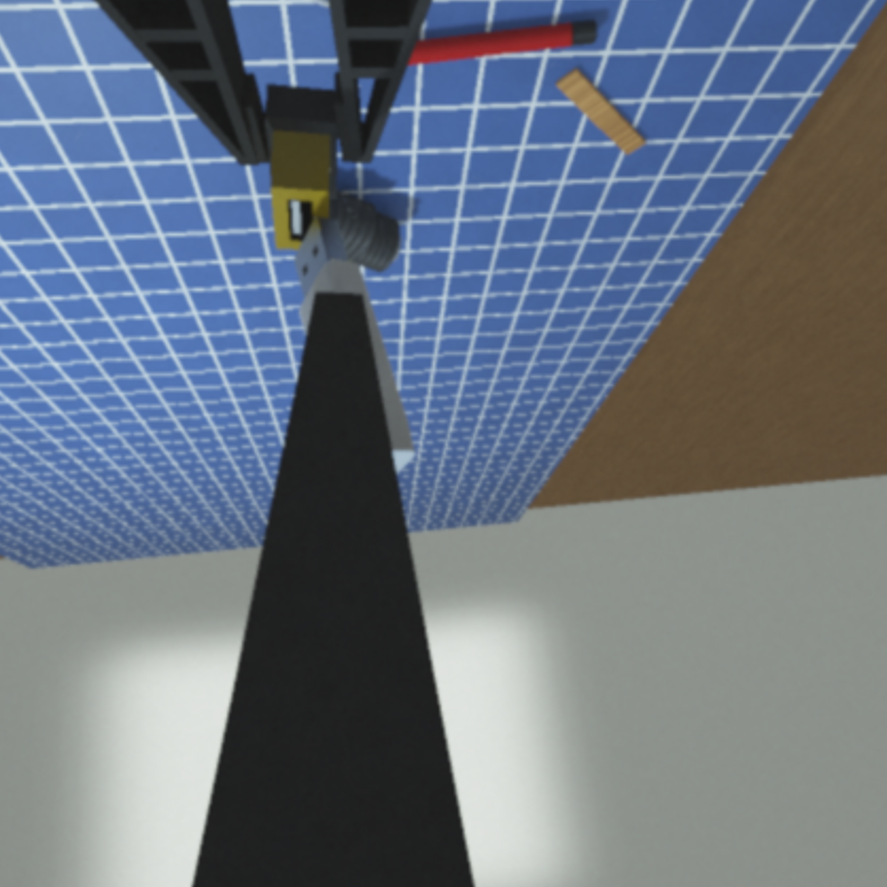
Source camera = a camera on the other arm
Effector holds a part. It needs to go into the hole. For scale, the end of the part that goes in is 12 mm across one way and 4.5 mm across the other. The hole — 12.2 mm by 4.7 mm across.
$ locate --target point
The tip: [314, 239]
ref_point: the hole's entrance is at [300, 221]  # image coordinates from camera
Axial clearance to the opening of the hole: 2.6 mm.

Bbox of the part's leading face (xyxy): [292, 215, 337, 262]
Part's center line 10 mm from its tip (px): [326, 280]
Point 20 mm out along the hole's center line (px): [297, 312]
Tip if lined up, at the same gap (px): [300, 232]
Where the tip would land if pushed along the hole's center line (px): [314, 228]

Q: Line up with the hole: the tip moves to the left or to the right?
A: Left

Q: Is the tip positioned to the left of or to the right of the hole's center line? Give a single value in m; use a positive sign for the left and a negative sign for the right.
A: -0.0027

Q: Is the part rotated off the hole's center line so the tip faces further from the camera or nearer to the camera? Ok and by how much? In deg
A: Further, 7 degrees

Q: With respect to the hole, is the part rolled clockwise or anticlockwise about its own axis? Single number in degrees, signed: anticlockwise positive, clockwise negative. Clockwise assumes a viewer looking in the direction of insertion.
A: -23

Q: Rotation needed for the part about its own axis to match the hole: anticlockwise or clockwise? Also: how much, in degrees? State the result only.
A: Anticlockwise, 23 degrees

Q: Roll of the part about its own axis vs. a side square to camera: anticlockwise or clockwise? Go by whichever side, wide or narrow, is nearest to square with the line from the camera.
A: Clockwise

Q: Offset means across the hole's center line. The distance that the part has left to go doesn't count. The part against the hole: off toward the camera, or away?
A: away

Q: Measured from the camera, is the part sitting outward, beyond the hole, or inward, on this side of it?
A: Outward

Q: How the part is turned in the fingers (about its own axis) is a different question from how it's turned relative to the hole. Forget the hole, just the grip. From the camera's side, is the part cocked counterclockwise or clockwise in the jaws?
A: clockwise

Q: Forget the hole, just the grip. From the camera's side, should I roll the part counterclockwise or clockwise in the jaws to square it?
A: counterclockwise

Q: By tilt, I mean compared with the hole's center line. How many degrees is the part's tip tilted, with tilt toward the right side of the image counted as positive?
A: -13°

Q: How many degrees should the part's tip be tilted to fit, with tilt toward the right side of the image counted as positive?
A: 13°
